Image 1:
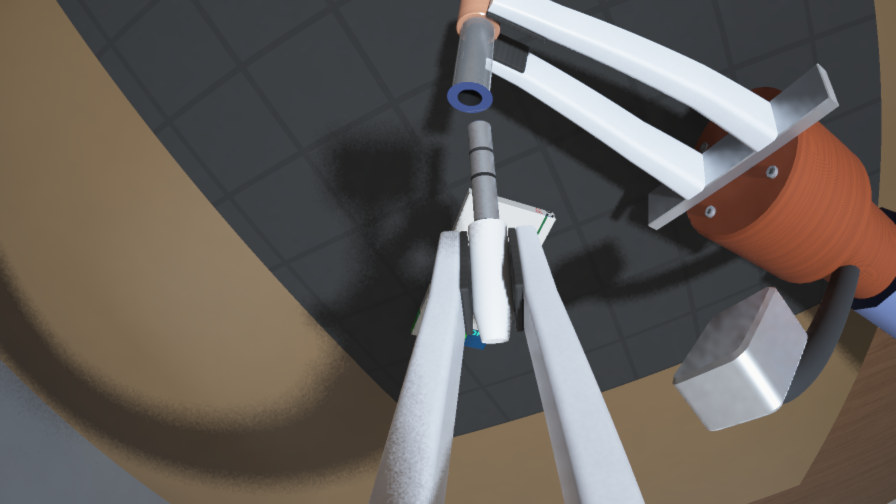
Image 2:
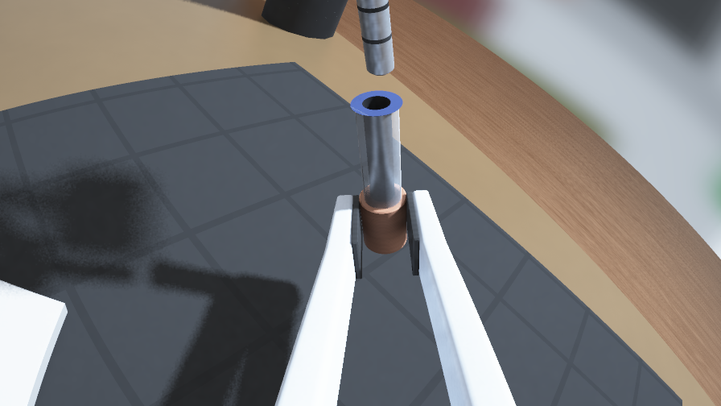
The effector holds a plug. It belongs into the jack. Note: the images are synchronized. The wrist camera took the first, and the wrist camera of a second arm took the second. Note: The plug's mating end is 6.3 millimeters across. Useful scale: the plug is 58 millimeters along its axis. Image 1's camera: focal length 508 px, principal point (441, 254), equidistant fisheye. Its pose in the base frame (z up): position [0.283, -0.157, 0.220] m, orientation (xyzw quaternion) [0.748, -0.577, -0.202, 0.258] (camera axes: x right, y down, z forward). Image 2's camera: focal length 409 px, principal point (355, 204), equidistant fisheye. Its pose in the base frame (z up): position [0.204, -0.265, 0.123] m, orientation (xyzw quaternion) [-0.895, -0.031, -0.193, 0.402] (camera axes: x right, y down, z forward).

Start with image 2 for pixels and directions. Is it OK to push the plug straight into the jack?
Not yet. Tilt the plug's rear end 2° right and 10° away from the camera, pivoting on its tip. Move the plug 1.6 mm left and 2.9 mm away from the camera. Then slide it straight in.
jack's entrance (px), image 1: (469, 97)
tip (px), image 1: (478, 124)
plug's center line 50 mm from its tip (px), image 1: (493, 306)
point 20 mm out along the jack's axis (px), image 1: (463, 153)
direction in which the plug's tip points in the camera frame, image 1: [-0.04, -0.94, 0.34]
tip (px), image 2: (380, 70)
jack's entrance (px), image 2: (376, 102)
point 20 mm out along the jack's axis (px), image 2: (370, 26)
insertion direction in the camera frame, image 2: [0.09, 0.73, 0.68]
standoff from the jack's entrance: 10.1 mm
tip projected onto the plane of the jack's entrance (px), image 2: (383, 108)
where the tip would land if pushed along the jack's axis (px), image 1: (481, 97)
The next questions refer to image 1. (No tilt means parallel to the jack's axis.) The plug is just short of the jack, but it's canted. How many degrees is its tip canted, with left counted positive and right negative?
+9°
